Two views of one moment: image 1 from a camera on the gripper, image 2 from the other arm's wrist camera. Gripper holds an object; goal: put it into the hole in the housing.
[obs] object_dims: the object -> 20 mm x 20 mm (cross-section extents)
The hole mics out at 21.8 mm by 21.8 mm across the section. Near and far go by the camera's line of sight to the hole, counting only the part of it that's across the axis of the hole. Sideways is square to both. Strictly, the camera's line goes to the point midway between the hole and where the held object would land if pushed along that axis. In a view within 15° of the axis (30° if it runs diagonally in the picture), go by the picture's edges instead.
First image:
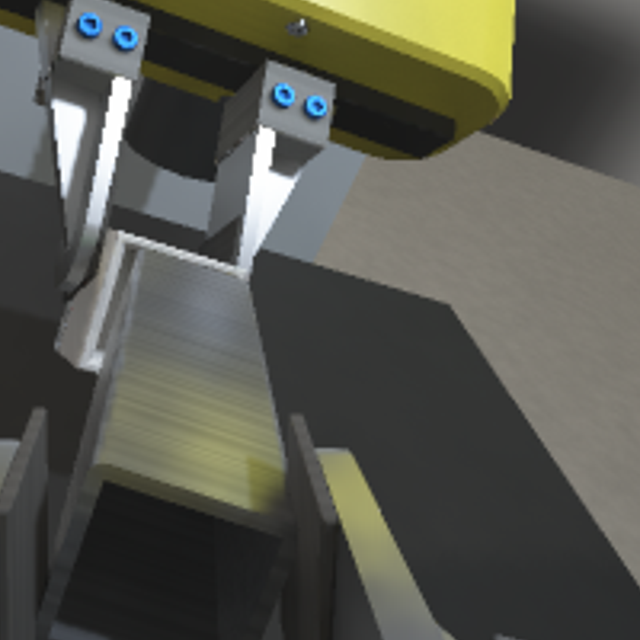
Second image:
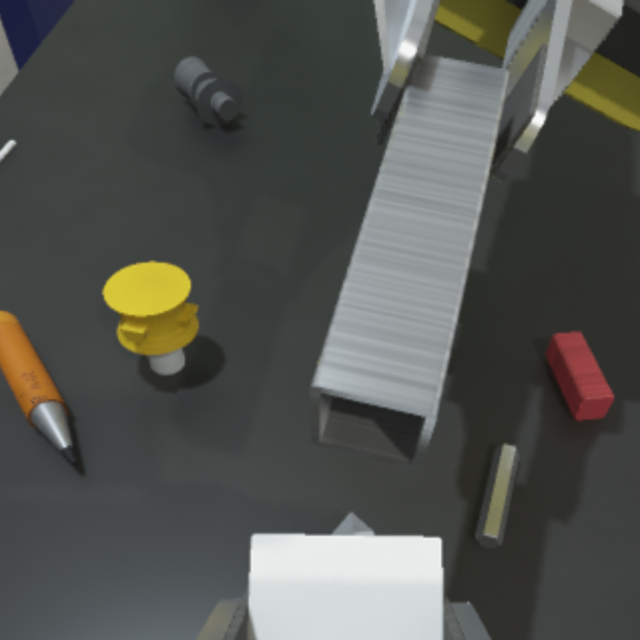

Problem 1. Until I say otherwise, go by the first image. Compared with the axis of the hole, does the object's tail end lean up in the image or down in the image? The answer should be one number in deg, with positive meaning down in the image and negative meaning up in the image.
16
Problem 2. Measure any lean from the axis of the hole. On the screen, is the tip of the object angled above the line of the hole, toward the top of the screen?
Yes
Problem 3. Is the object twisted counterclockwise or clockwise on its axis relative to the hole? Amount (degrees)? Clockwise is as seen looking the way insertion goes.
0 degrees
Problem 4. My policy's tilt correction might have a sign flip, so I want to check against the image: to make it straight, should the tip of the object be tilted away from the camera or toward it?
The tip should be tilted toward the camera.
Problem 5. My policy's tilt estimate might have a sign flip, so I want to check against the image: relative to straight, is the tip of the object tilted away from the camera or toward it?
The tip is tilted away from the camera.
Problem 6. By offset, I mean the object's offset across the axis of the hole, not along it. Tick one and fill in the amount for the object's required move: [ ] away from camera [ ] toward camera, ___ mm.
Away from camera, 3.6 mm
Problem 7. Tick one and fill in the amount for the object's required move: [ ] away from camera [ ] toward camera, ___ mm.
Away from camera, 3.6 mm
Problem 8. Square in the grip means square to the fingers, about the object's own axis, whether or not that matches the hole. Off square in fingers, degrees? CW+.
+18°
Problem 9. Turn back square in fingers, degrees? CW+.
-18°
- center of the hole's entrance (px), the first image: [163, 318]
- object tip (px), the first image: [176, 317]
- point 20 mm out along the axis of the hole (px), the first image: [194, 333]
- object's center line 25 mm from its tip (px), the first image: [174, 367]
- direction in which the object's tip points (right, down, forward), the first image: [0.05, -0.24, 0.97]
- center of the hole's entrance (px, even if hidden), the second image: [346, 542]
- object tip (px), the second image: [368, 430]
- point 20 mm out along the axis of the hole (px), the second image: [348, 423]
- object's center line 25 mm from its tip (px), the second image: [399, 313]
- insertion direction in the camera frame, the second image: [-0.02, 0.99, -0.17]
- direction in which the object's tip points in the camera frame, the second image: [-0.24, 0.88, -0.40]
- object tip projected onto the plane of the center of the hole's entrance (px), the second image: [367, 541]
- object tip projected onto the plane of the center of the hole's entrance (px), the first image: [149, 305]
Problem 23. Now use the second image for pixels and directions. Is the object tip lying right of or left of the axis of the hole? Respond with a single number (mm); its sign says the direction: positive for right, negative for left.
3.4
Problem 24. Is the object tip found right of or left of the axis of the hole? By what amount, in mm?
3.4 mm right
